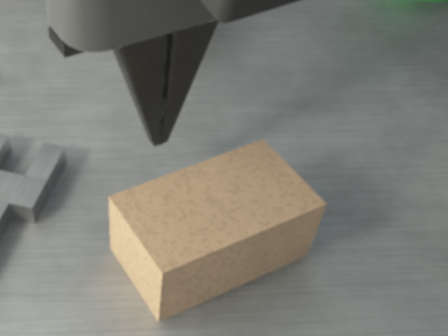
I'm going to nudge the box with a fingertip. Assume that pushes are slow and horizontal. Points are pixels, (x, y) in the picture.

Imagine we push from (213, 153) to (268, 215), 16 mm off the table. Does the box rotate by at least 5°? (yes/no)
yes
